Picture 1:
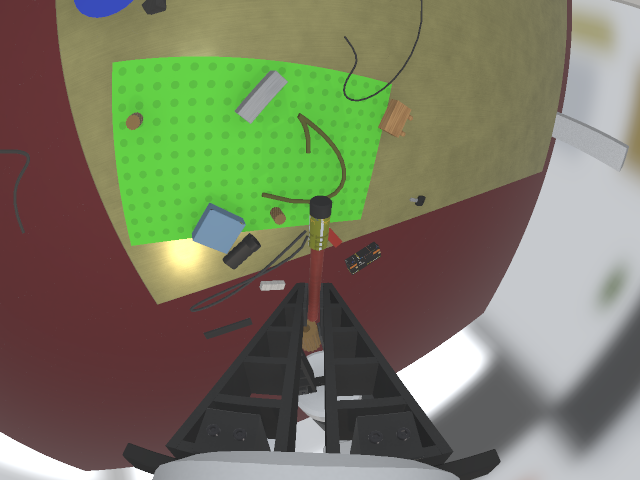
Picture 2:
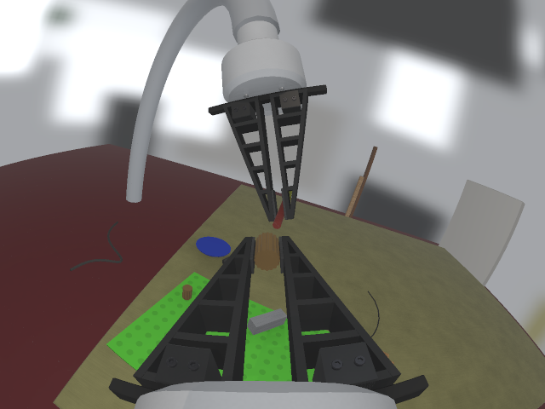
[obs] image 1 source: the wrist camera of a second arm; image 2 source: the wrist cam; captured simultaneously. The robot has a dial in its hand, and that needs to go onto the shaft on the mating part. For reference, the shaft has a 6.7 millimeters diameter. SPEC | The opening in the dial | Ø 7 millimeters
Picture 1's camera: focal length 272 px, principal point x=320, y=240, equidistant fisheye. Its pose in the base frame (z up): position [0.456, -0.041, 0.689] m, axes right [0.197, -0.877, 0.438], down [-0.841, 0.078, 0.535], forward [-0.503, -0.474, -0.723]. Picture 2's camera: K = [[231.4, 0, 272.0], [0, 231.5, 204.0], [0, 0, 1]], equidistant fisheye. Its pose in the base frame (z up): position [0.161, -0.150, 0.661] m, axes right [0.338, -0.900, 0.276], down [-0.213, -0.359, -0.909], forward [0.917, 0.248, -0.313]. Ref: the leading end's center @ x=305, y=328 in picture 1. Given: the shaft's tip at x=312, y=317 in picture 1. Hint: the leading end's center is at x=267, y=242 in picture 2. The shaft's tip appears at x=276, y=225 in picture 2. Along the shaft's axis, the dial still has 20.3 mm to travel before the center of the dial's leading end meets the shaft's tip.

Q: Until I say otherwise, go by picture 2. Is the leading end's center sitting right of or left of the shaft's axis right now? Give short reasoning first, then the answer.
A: Leading end at x=267, y=242, shaft at x=276, y=225
Gap along the axis ≈ 20.3 mm
Pushed straight on, it lands at x=272, y=229
Its miss has a component of 2.7 px left
Scale that way ≈ 1.25 px/mm
Offset = 2.7 / 1.25 = 2.2 mm
So: Left
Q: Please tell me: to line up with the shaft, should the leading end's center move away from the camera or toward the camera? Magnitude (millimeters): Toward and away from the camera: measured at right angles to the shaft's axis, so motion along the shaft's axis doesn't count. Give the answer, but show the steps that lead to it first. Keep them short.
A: Picture 2: leading end at x=267, y=242, shaft at x=276, y=225
Picture 1: leading end at x=305, y=328, shaft at x=312, y=317
Let g be the gap along the axis, d the offset away from picture 2's camera, and s the offset to the right in picture 2
s ≈ -2.1 mm
In picture 2 it looks 14.0 mm out along the axis: 0.47 g + 0.88 d + 0.01 s = 14.0
In picture 1 it looks 8.3 mm out along the axis: 0.55 g - 0.72 d - 0.43 s = 8.3
Solving: g = 20.2 mm, d = 5.1 mm
So: Toward, 5.1 mm
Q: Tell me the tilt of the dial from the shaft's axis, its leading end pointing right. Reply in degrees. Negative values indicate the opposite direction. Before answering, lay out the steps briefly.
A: Leading end at x=267, y=242
20 mm back along its center line: x=267, y=257
If it were straight, that would be at x=261, y=257
The difference has a component of 5.6 px right
At about 1.53 px/mm, that's 5.6 / 1.53 = 3.7 mm
Its tail end leans asin(3.7 / 20) = 11° that way, so its leading end points left
So: -11
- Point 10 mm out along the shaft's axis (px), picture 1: x=311, y=325
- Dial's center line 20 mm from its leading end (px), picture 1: x=309, y=340
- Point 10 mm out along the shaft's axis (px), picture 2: x=274, y=231
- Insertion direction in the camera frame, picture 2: [0.18, -0.36, 0.92]
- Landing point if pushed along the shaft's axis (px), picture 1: x=306, y=312
